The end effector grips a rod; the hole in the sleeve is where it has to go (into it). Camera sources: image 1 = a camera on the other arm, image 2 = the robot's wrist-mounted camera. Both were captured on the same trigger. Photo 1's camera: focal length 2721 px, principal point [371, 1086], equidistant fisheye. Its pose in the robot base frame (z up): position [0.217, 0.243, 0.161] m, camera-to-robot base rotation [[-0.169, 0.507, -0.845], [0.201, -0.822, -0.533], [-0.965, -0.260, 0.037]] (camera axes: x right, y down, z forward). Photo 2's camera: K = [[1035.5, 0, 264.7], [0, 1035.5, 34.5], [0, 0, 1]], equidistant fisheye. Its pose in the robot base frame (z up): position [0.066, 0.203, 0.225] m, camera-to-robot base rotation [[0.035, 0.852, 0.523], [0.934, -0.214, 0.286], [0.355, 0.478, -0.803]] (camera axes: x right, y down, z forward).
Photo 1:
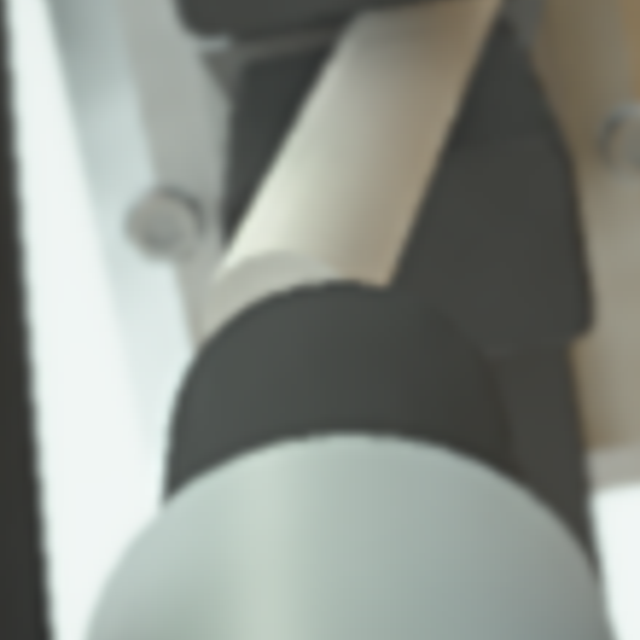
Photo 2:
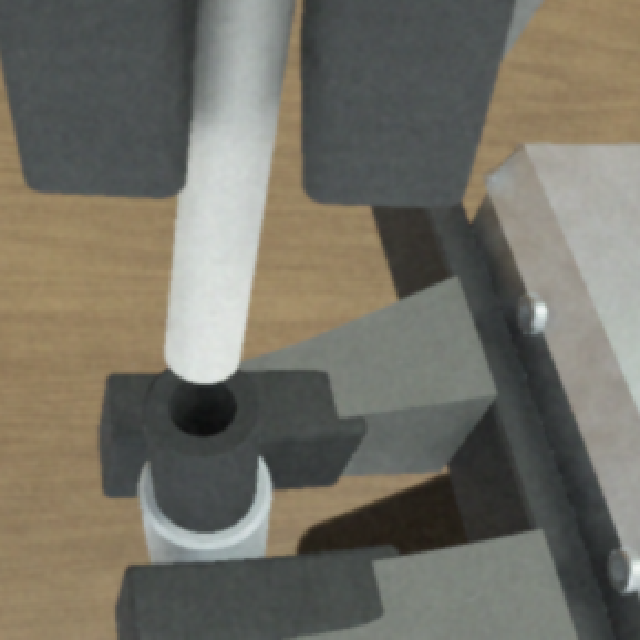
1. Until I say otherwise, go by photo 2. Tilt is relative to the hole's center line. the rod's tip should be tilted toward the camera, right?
no
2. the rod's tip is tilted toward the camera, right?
yes
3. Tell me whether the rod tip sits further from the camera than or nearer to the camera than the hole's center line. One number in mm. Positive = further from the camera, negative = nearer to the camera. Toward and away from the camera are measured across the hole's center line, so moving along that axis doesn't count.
-1.7
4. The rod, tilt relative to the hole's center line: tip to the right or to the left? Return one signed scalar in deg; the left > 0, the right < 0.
5
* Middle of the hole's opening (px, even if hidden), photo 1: [337, 438]
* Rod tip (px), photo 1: [283, 325]
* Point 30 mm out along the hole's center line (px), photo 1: [326, 195]
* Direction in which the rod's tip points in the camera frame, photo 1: [-0.15, 0.63, -0.76]
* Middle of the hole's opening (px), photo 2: [202, 407]
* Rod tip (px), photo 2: [202, 354]
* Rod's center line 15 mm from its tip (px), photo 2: [220, 207]
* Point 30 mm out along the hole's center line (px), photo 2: [197, 190]
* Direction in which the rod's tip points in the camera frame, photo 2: [-0.12, 0.85, 0.51]
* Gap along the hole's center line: 12.2 mm
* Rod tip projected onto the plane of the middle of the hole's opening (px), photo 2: [204, 424]
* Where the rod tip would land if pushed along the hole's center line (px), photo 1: [282, 441]
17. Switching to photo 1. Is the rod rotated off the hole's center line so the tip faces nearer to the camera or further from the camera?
Further
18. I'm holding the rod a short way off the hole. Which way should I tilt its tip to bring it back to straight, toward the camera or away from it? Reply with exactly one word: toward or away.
toward
